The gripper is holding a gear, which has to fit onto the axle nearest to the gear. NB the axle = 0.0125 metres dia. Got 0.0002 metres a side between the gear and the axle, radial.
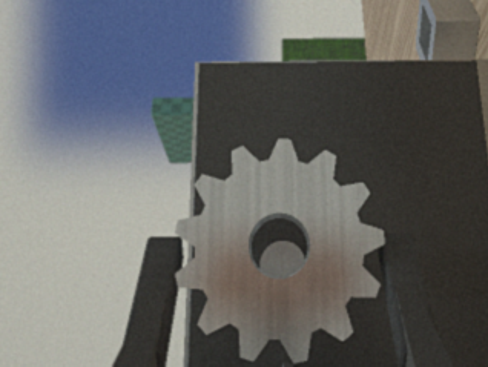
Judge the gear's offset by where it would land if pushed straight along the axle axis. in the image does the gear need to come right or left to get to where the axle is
right
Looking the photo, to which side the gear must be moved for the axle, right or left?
Right
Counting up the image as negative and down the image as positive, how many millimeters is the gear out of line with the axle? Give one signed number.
-3.7 mm
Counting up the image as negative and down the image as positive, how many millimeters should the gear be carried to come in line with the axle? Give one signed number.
+3.7 mm
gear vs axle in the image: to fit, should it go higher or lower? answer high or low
low
